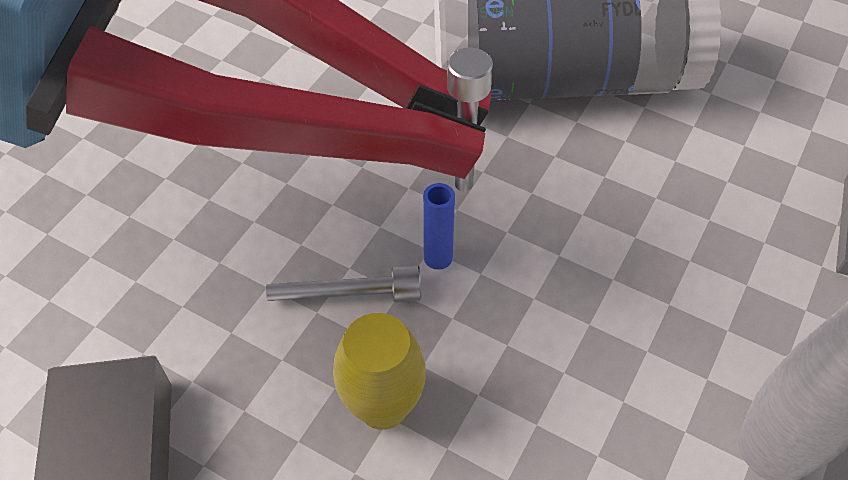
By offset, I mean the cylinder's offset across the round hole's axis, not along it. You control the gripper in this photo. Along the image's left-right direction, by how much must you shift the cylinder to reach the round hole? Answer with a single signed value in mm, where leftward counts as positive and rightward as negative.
+8.1 mm
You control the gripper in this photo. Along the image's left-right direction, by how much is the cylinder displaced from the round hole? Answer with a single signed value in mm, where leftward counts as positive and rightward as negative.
-8.1 mm
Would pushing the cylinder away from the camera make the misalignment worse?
No
